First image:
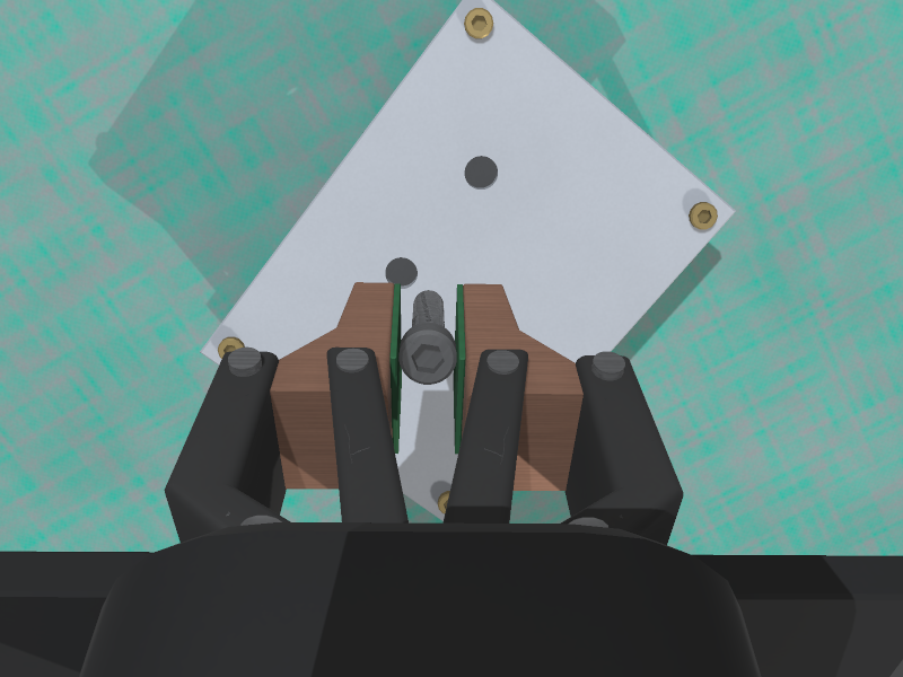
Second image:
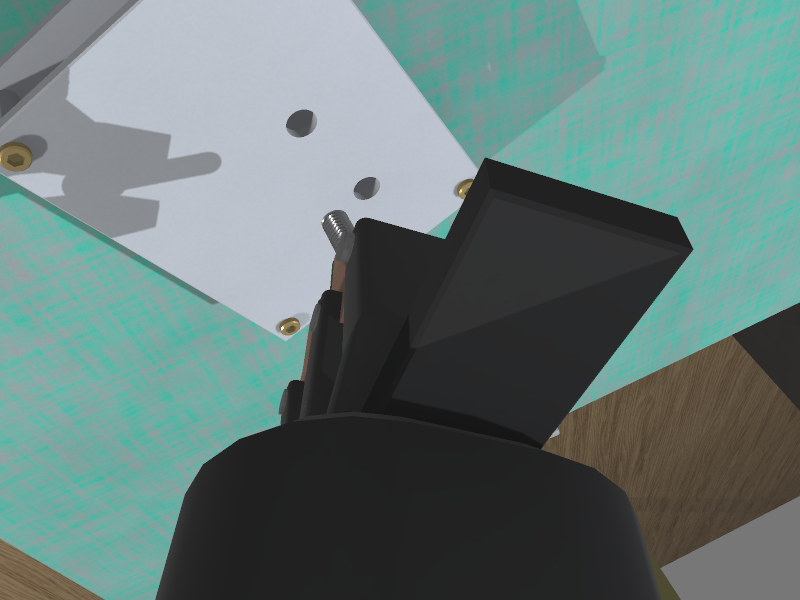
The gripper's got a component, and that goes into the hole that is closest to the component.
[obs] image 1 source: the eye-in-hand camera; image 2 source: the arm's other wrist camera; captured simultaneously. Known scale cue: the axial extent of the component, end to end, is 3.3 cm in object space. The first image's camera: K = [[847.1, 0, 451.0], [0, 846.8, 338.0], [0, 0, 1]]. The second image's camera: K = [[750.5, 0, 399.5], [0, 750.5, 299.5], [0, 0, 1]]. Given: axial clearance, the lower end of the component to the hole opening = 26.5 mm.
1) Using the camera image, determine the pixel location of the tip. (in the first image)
(428, 304)

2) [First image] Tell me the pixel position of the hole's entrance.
(401, 273)

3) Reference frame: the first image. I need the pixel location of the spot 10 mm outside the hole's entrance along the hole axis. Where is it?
(399, 283)

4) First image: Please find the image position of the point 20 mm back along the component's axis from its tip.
(428, 334)

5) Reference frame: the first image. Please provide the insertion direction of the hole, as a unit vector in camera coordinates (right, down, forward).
[-0.02, -0.30, 0.95]

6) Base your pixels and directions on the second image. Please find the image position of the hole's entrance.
(301, 123)

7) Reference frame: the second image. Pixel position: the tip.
(334, 220)

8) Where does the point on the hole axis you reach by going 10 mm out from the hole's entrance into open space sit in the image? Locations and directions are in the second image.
(316, 149)

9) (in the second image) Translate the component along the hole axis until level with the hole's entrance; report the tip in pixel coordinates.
(295, 146)

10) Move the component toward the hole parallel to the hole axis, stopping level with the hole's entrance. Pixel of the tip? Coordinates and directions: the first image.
(428, 273)

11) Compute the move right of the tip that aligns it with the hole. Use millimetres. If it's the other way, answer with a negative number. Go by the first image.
-6

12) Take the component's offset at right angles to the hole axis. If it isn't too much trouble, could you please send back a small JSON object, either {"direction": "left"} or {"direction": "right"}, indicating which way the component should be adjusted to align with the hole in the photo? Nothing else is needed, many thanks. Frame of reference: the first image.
{"direction": "left"}

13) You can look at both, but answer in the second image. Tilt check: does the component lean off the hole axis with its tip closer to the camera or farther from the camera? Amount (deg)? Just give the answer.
0°
